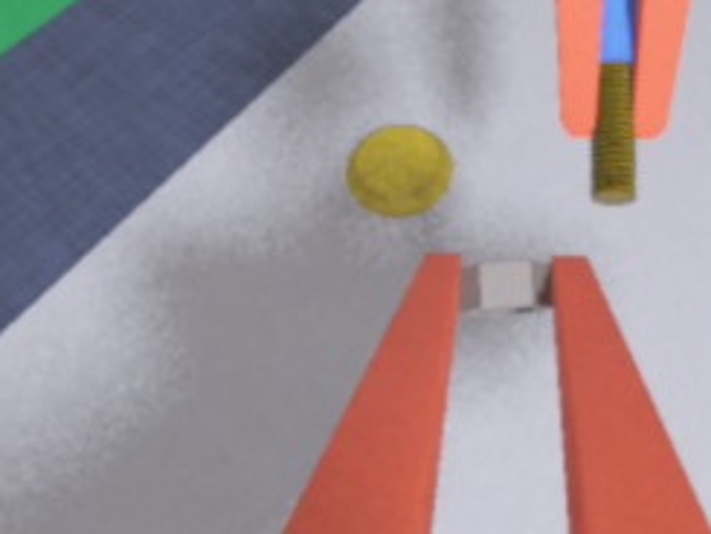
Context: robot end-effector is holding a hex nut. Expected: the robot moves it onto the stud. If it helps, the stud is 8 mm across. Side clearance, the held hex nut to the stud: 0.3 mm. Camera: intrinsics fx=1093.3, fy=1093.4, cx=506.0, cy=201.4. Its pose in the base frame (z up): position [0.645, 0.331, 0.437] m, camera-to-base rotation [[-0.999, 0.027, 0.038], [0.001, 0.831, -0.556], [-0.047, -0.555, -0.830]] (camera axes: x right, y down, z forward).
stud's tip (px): (613, 200)
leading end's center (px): (504, 266)
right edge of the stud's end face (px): (637, 200)
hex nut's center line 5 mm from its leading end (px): (506, 299)
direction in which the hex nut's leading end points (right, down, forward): [-0.06, -0.98, 0.21]
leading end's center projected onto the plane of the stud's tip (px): (506, 184)

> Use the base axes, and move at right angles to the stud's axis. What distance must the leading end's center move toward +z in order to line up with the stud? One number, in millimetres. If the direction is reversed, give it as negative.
-8.1

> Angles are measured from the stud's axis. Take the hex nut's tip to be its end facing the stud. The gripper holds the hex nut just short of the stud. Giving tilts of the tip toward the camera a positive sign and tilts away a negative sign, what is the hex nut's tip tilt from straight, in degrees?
+3.6°

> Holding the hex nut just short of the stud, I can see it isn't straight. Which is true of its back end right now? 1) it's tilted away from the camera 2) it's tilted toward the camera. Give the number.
1

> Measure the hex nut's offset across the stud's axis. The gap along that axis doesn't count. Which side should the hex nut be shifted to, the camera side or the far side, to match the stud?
The far side, 8.4 mm.

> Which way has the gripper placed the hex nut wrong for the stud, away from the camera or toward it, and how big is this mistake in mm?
Toward the camera, 8.4 mm.

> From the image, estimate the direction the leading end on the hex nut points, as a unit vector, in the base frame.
[0.04, -0.93, 0.37]

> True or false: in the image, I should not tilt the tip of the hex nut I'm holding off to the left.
True

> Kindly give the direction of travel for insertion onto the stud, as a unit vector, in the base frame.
[-0.04, -0.95, 0.32]
